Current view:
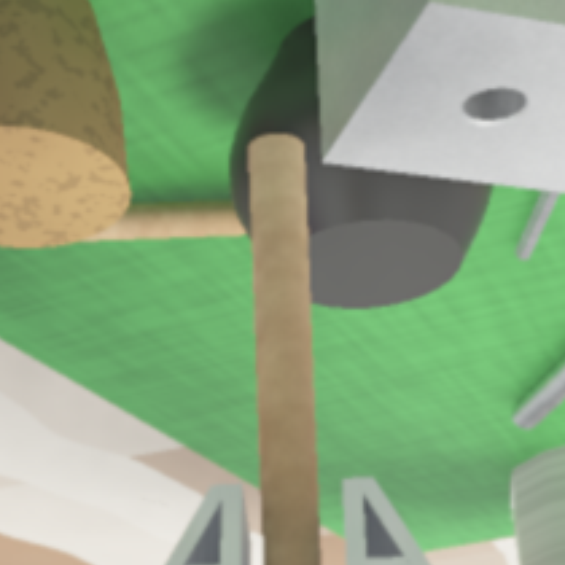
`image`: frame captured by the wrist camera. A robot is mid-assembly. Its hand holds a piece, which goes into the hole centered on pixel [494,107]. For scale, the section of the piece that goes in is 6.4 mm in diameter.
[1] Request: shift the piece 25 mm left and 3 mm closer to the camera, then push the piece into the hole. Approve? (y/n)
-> No. That move goes the wrong way. Move the piece 25 mm right and 3 mm closer to the camera. Then guide it straight in.
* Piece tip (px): (276, 148)
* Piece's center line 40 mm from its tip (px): (289, 485)
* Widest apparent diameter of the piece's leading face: 55 px
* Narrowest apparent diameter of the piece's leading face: 27 px
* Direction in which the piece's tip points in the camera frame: [-0.04, -0.98, 0.18]
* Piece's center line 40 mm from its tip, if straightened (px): (289, 485)
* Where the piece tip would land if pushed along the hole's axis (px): (276, 138)
